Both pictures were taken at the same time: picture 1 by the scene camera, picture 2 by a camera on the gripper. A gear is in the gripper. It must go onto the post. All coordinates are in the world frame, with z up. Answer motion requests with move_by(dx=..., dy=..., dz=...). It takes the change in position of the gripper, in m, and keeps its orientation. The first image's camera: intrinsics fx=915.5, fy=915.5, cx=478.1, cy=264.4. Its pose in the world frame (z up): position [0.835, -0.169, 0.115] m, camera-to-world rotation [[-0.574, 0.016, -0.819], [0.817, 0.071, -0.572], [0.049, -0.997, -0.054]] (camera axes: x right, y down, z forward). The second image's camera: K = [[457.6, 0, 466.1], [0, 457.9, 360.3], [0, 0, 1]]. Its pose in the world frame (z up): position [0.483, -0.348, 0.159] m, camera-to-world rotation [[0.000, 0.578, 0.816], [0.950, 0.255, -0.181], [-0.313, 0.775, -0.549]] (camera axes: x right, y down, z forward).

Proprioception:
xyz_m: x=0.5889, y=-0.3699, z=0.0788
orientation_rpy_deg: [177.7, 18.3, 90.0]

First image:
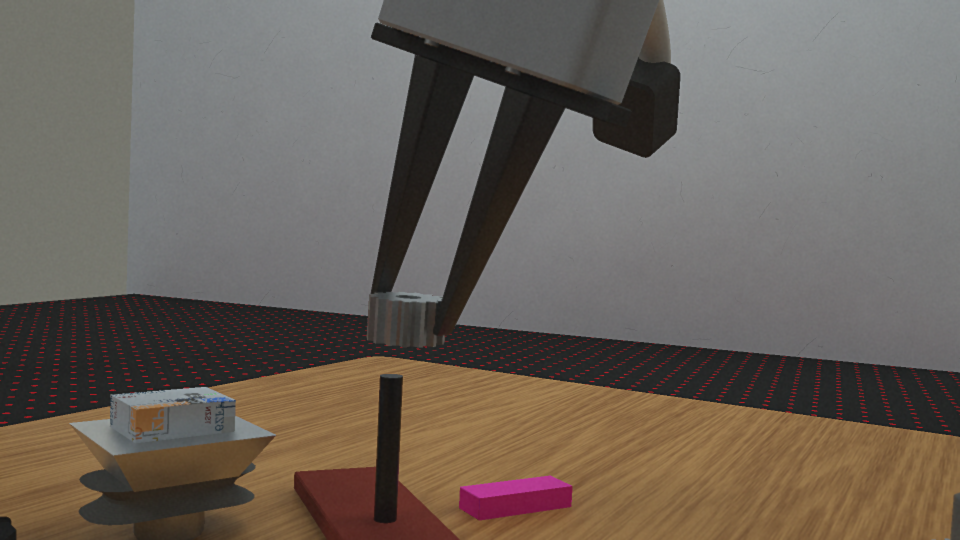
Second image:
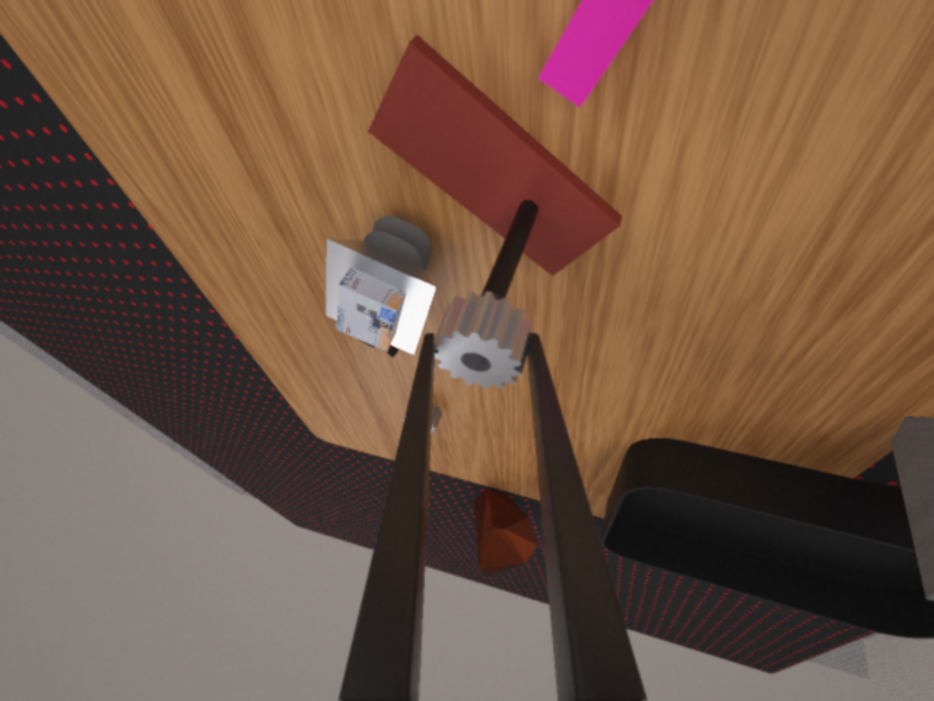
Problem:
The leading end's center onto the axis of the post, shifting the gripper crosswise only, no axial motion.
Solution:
move_by(dx=0.0036, dy=-0.0026, dz=0.0000)
